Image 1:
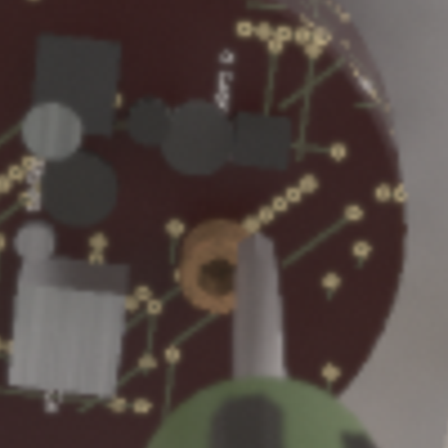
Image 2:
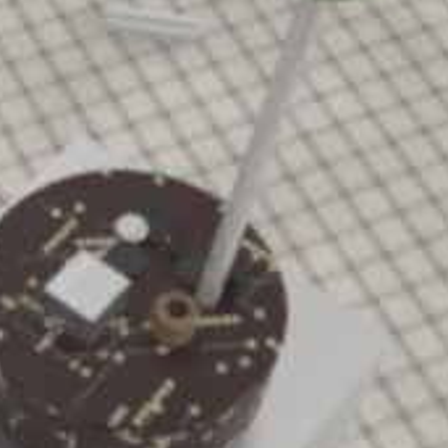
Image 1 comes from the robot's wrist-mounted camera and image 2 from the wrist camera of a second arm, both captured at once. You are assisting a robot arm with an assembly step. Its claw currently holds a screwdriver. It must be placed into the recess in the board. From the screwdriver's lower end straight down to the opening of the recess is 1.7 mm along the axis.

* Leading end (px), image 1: (255, 251)
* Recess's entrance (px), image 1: (219, 278)
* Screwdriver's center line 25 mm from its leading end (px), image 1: (257, 318)
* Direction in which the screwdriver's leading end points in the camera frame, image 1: [-0.01, -0.26, 0.97]
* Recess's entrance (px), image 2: (177, 309)
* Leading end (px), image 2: (206, 299)
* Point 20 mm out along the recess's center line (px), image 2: (194, 240)
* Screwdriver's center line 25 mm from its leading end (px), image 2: (242, 198)
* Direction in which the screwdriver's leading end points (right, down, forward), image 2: [-0.13, 0.60, 0.79]
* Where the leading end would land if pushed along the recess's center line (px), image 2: (204, 304)
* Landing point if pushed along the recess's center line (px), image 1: (256, 245)
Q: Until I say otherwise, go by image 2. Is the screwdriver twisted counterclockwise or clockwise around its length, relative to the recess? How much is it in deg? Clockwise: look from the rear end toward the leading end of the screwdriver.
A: Hard to tell from this view: somewhere between 0 degrees and 29 degrees counterclockwise. I'd look again from closer, or from another side.
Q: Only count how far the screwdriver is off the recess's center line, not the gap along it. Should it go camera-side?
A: Yes.
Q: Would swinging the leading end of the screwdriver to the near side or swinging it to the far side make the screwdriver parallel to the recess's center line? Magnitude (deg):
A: 7 degrees to the far side
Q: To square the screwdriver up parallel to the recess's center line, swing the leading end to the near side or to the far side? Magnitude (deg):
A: 7 degrees to the far side
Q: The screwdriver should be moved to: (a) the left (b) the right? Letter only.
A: a
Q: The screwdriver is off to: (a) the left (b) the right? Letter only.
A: b
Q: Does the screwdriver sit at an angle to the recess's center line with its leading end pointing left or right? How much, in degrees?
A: 3 degrees left
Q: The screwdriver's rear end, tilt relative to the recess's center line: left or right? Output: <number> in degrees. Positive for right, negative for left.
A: 3
